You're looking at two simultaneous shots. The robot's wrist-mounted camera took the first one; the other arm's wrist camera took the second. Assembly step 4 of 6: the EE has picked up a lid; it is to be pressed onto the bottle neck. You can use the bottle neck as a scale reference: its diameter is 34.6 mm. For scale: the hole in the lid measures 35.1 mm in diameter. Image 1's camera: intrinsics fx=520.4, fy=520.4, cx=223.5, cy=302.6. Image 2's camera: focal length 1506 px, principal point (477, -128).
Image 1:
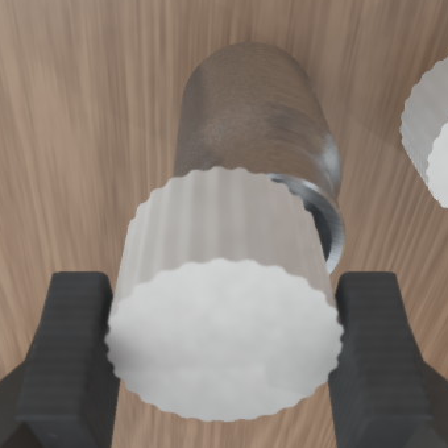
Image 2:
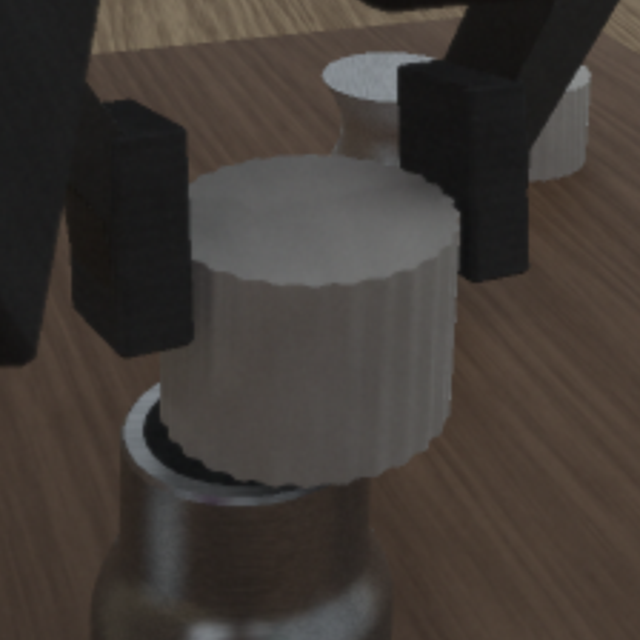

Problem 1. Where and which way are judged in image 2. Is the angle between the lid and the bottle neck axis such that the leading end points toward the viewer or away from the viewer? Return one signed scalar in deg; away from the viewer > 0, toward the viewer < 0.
0
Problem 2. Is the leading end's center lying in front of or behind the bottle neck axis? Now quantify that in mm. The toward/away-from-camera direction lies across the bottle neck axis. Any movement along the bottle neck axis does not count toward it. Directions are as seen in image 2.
Behind, 4 mm
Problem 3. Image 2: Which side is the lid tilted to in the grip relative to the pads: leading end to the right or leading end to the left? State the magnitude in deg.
Right, 1°
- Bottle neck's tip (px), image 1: (264, 248)
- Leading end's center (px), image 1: (222, 254)
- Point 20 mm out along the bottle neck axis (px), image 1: (272, 313)
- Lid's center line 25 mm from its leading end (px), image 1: (224, 339)
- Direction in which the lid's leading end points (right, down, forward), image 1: [-0.02, -0.67, 0.74]
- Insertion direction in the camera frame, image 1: [-0.02, -0.67, 0.74]
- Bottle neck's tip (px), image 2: (248, 422)
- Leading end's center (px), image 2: (306, 398)
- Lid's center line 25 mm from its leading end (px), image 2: (311, 235)
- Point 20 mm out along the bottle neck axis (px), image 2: (251, 290)
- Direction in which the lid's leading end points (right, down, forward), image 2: [-0.05, 0.97, 0.22]
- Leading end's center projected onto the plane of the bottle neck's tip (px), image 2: (306, 404)
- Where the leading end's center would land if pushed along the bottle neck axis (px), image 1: (222, 251)
